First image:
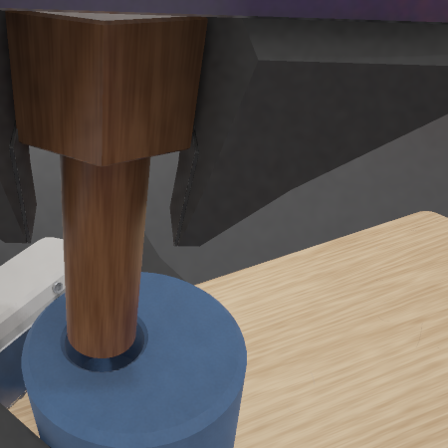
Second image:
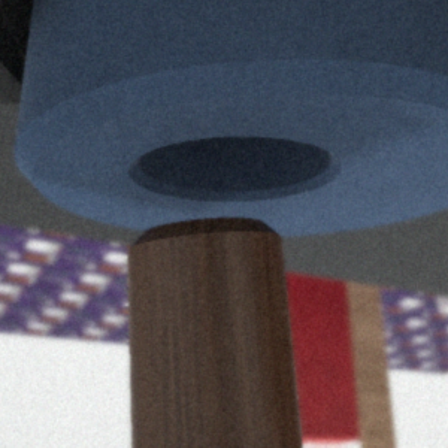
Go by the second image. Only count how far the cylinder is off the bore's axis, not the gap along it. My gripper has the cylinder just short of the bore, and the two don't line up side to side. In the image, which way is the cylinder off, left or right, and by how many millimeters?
Left, 4 mm
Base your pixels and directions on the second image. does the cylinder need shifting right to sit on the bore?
yes
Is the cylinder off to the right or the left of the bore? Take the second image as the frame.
It's off to the left.
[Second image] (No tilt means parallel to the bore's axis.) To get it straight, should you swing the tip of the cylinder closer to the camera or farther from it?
farther
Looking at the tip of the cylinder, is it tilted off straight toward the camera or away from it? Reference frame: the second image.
Toward
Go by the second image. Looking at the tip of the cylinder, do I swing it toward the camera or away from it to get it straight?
Away
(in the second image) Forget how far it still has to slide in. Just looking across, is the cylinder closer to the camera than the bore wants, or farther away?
farther away
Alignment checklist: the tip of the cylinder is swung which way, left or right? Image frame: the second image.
left
